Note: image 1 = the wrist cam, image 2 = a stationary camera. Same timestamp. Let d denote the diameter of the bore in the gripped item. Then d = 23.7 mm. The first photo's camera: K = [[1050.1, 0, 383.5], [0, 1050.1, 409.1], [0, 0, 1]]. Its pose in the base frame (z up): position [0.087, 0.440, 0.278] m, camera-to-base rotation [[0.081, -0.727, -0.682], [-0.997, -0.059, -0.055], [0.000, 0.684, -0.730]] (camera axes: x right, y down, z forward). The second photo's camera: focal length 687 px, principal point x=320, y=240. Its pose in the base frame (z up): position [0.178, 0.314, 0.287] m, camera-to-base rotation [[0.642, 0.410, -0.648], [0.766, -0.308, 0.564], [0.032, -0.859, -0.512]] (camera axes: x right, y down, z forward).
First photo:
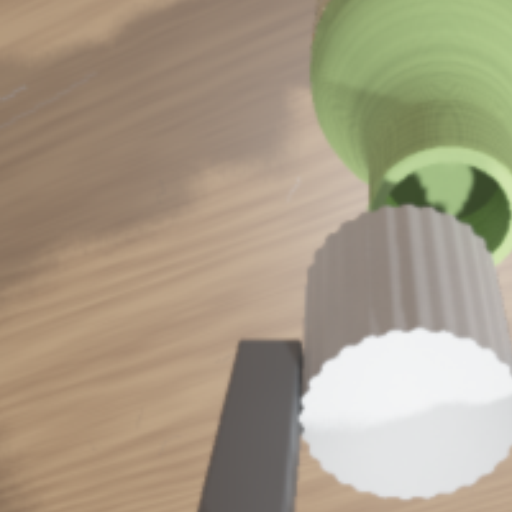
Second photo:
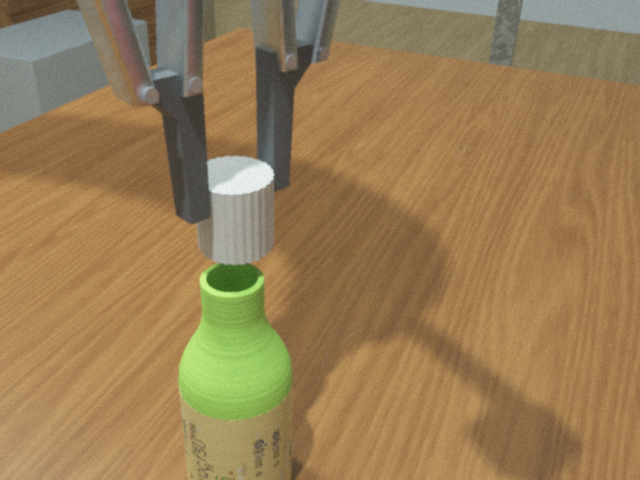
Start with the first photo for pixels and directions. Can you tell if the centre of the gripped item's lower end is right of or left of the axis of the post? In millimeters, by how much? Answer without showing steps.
Left, 6.9 mm
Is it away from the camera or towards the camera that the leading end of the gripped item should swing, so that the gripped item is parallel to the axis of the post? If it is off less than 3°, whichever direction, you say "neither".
neither
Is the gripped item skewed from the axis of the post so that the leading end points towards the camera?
No
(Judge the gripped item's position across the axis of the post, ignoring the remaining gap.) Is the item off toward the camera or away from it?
away
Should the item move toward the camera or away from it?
toward
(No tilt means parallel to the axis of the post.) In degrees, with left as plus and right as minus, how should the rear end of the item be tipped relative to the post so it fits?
+2°
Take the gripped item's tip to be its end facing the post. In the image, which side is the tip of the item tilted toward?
Left
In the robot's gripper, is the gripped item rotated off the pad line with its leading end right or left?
Left
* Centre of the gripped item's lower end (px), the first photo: x=401, y=289
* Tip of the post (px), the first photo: x=446, y=219
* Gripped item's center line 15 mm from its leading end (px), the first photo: x=407, y=354
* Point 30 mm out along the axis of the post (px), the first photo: x=457, y=353
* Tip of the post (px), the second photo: x=232, y=277
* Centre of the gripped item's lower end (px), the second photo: x=236, y=242
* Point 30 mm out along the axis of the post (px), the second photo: x=229, y=203
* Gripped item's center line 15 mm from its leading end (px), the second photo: x=234, y=207
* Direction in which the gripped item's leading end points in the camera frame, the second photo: [-0.04, 0.83, 0.56]
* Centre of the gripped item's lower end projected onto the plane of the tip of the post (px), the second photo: x=236, y=264
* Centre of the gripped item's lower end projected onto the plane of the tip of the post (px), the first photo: x=400, y=251
